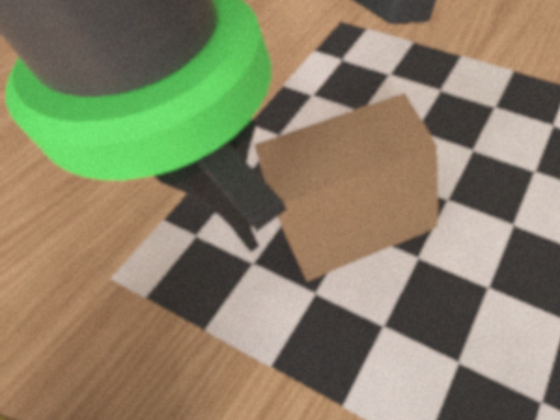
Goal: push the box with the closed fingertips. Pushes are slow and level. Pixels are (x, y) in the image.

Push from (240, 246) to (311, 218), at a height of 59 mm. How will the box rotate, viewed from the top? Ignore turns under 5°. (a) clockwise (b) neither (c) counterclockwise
c
